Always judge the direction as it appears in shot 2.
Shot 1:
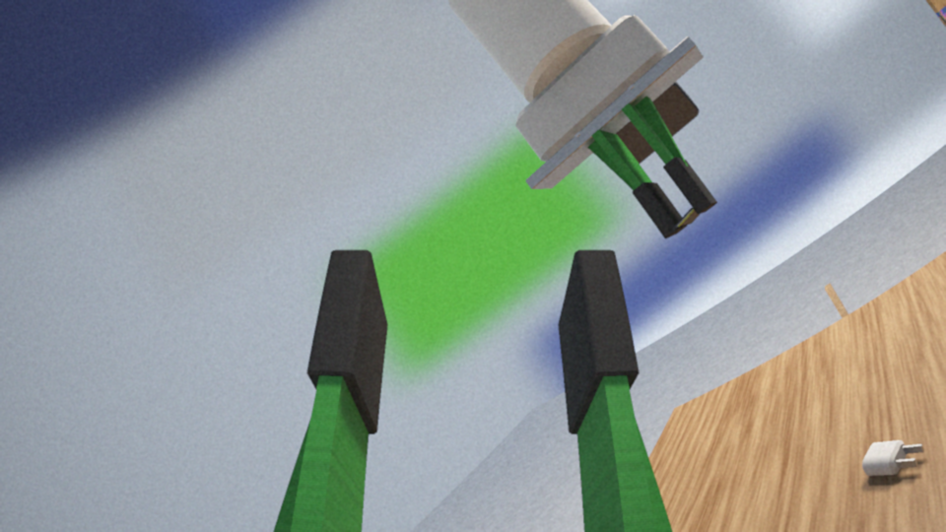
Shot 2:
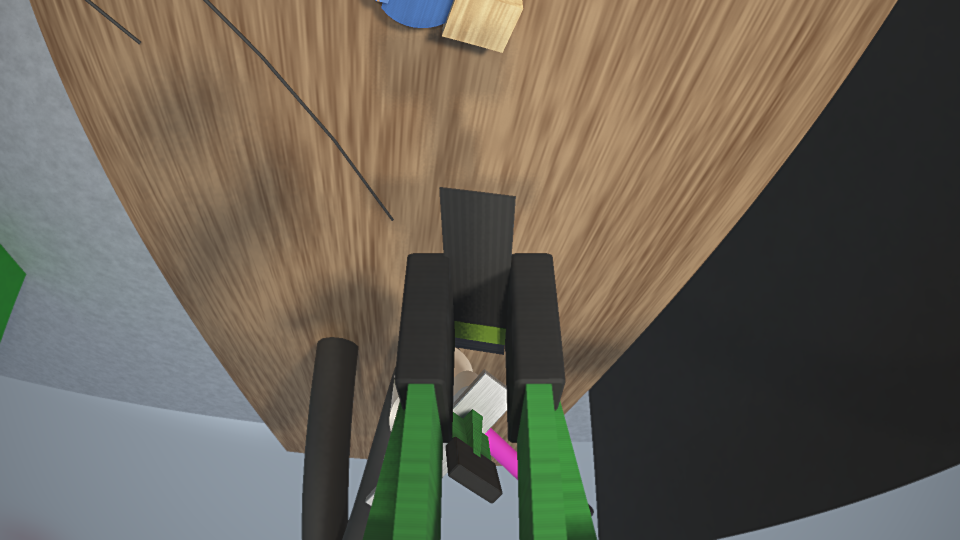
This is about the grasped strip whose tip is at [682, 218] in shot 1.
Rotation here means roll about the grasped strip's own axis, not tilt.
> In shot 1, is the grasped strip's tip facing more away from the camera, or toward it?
Toward
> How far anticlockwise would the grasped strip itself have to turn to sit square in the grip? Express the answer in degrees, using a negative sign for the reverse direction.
10.3
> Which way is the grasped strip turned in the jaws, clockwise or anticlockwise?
Clockwise
